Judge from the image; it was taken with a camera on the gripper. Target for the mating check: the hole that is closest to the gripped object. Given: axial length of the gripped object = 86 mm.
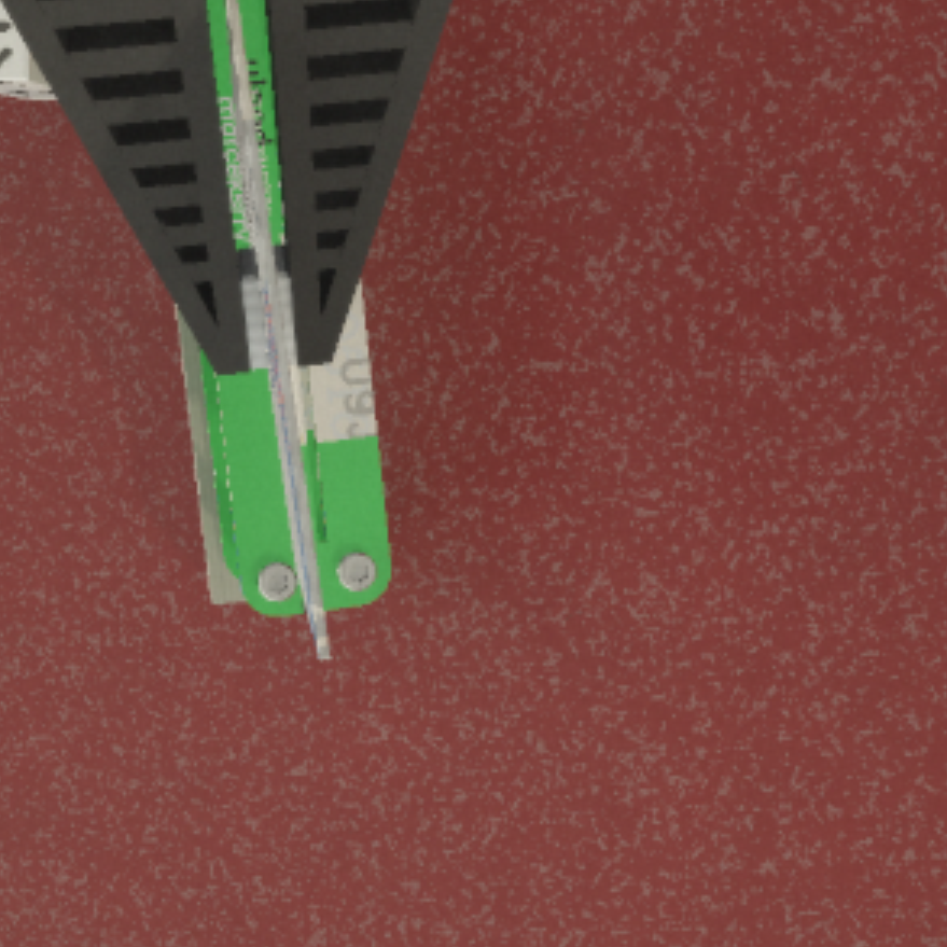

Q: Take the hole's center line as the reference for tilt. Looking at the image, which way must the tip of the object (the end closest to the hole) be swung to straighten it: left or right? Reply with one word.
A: left

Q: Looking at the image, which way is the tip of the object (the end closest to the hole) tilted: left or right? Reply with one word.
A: right

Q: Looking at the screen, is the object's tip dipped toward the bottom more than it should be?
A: Yes

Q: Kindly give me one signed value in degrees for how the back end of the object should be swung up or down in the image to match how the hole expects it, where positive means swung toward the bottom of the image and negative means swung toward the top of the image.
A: +3°

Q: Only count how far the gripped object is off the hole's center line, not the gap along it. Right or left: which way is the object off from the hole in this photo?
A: It's off to the left.

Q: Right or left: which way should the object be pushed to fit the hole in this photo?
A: It should be pushed to the right.
